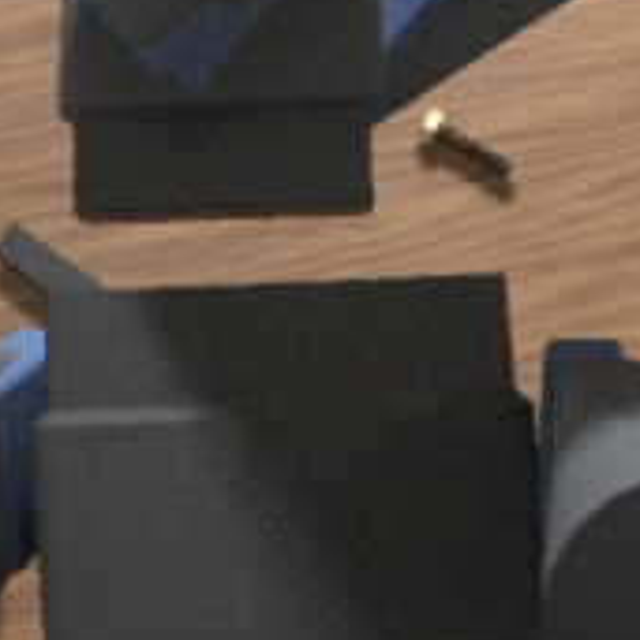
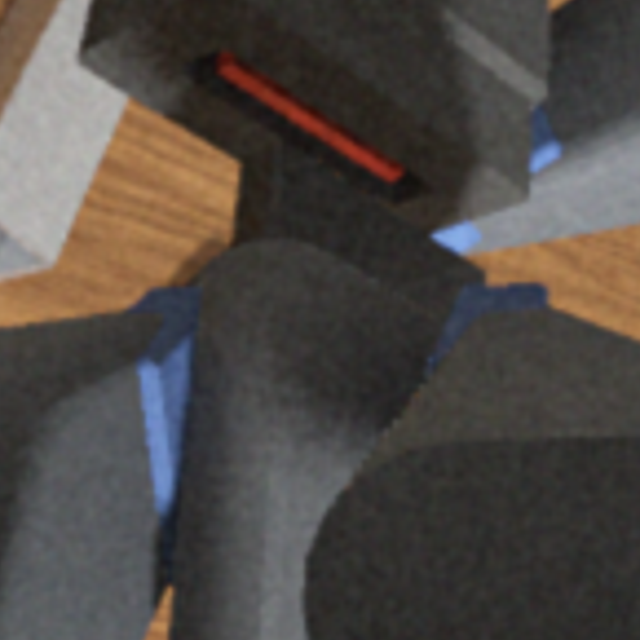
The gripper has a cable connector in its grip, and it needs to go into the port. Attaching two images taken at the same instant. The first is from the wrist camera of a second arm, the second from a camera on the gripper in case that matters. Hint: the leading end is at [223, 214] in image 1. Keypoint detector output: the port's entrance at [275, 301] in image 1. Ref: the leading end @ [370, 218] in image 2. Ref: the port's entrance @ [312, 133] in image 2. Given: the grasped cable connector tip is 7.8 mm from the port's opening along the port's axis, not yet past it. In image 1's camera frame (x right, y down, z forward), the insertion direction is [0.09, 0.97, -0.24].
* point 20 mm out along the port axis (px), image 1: [268, 102]
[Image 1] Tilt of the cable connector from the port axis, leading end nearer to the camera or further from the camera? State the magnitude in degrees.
further, 1.2°
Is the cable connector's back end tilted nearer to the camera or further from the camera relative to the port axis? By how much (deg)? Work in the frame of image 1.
nearer, 1.2°
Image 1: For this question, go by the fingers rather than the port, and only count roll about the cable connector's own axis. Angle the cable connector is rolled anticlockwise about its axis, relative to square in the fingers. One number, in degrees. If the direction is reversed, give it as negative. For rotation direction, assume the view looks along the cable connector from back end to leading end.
+31.0
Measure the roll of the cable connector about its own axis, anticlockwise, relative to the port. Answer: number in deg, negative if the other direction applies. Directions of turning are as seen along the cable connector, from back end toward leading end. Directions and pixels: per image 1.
-1.0
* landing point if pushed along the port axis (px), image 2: [376, 143]
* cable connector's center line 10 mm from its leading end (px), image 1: [221, 112]
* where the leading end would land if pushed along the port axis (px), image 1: [226, 296]
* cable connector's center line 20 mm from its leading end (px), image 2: [357, 430]
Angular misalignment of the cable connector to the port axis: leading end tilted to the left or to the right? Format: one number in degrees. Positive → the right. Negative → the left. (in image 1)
-0.4
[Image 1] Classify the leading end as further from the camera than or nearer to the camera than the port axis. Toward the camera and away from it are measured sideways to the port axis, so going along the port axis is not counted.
nearer
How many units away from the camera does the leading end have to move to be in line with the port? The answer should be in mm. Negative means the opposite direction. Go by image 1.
+3.6
